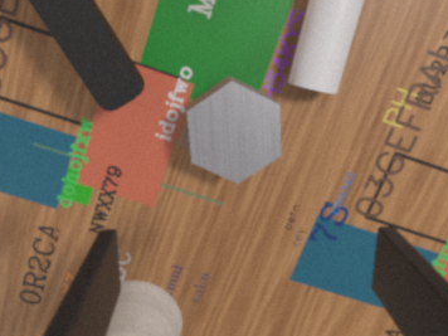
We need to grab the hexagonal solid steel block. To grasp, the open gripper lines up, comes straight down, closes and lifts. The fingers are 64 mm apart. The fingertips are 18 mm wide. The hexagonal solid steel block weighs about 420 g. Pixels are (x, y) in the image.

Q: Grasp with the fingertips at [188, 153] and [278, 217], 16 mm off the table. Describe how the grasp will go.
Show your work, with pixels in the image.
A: Way in: a finger hits the hexagonal solid steel block at [190, 153].
Answer: A finger hits the hexagonal solid steel block on the way in.
